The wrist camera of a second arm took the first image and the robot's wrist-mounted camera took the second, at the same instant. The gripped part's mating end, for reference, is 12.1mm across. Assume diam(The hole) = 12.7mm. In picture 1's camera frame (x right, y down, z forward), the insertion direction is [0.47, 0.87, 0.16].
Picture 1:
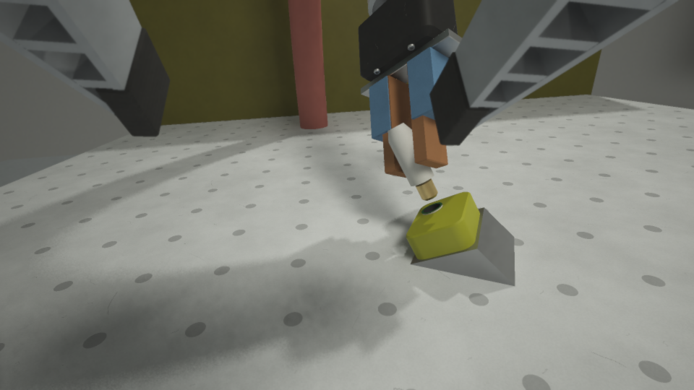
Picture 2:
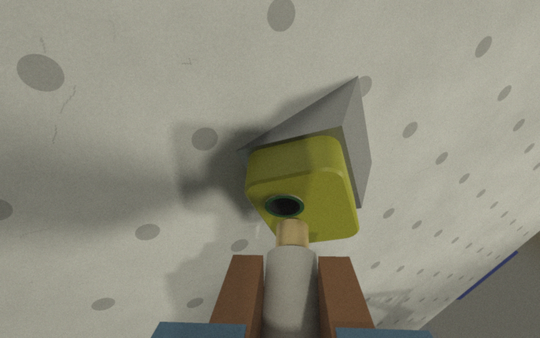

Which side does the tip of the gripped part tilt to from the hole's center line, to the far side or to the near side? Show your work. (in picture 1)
If it were straight, the gripped part would be seen about 73° from end-on
It's seen about 76° from end-on
Its rear end leans 76 - 73 = 3° to the far side, so its tip points to the near side
Answer: Near side
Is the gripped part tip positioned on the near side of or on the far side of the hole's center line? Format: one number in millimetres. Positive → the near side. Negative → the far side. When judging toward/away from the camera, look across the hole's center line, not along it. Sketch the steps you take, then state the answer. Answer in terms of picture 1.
Picture 1: tip at (431, 197), hole at (431, 208)
Picture 2: tip at (292, 223), hole at (284, 207)
Let g be the gap along the axis, d the offset away from picture 1's camera, and s the offset to the right in picture 1
s ≈ 2.7 mm
In picture 1 it looks 6.7 mm out along the axis: 0.95 g + 0.31 d = 6.7
In picture 2 it looks 6.2 mm out along the axis: 0.83 g - 0.42 d - 0.35 s = 6.2
Solving: g = 7.7 mm, d = -1.9 mm
Answer: 1.9
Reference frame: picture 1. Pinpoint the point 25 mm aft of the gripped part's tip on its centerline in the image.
(415, 166)
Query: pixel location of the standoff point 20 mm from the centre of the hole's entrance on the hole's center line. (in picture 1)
(419, 183)
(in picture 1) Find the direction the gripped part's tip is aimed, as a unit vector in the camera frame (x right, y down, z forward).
[0.47, 0.87, 0.13]
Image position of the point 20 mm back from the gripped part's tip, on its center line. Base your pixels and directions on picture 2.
(291, 273)
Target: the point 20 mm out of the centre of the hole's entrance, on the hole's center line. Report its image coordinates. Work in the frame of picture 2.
(283, 253)
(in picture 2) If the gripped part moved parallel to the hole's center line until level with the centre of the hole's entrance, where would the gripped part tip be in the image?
(292, 206)
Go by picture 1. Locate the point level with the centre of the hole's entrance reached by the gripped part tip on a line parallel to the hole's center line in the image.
(435, 207)
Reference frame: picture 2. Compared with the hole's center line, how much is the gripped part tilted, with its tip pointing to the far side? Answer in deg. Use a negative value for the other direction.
2
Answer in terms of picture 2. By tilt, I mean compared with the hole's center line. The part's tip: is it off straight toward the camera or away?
Away, by 2°.
